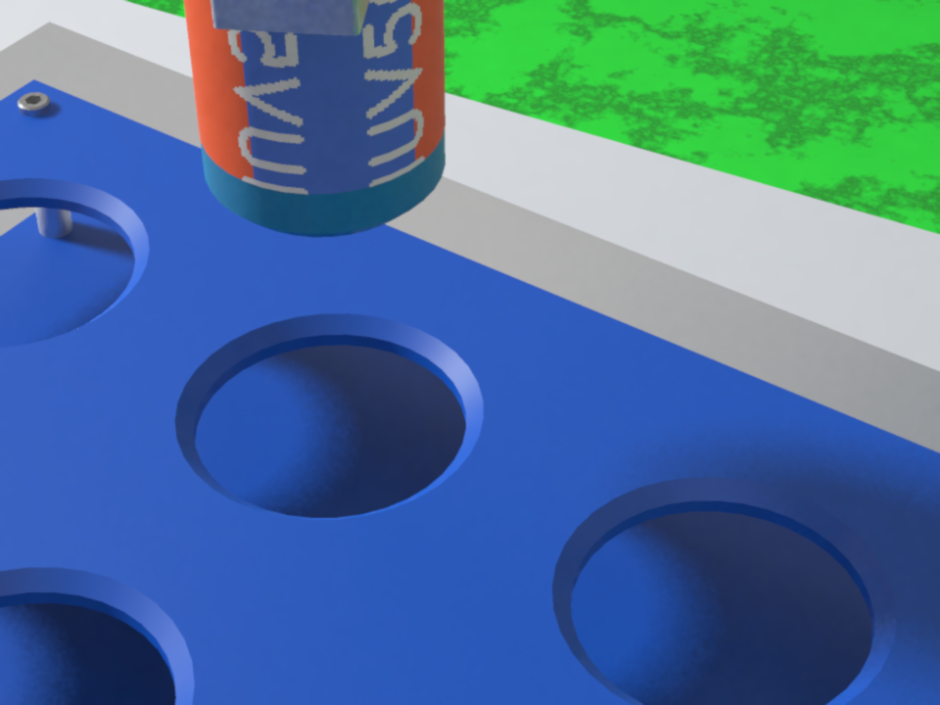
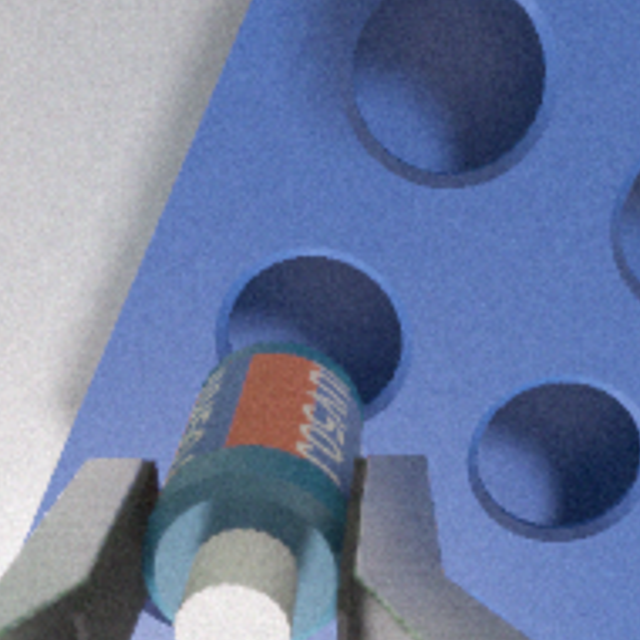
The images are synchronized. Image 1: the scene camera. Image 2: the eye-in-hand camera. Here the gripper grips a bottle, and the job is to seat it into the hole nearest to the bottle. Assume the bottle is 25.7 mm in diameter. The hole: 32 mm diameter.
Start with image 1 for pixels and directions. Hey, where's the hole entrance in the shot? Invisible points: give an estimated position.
(329, 410)
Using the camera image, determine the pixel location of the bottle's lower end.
(325, 175)
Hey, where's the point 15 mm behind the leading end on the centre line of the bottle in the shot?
(318, 55)
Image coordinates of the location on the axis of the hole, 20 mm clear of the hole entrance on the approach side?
(321, 275)
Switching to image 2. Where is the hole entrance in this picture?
(314, 344)
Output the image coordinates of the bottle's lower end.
(281, 413)
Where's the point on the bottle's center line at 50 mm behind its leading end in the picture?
(242, 590)
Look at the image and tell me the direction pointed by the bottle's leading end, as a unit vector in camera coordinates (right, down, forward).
[-0.03, -0.46, 0.89]
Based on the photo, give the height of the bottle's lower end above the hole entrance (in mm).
31.7 mm
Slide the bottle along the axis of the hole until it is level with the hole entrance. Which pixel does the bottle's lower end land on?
(300, 340)
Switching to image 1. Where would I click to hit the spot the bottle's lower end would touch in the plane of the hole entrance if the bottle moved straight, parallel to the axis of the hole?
(339, 397)
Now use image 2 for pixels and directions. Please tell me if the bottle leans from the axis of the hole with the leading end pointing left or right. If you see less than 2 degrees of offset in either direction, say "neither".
neither
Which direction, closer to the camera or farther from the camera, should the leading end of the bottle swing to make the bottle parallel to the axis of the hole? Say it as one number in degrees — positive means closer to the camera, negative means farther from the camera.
0
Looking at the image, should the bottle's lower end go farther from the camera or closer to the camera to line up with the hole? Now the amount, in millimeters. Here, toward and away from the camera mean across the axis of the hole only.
0.0 mm
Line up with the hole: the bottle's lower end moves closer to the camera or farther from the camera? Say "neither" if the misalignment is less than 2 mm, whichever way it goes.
neither
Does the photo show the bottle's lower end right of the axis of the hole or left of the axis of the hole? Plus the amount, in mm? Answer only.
Left, 2.5 mm
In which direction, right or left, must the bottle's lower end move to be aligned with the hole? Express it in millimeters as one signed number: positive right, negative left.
2.5
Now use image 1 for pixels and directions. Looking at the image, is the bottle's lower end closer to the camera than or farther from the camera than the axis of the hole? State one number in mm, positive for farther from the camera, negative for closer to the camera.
2.2
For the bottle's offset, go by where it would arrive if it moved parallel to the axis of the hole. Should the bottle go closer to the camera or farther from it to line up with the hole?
Closer
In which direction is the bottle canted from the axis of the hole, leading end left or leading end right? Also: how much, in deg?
0 degrees
